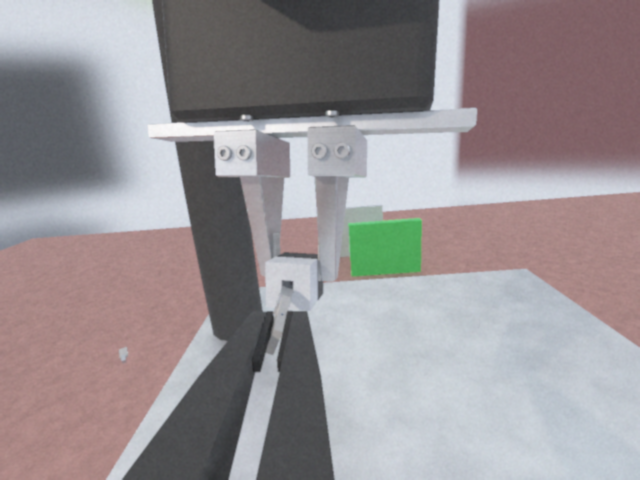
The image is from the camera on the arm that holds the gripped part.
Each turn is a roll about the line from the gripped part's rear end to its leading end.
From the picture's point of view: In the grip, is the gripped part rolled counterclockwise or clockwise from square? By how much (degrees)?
clockwise, 23°

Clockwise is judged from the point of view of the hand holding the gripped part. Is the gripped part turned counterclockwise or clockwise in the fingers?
clockwise

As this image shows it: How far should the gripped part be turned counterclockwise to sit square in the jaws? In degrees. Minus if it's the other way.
23
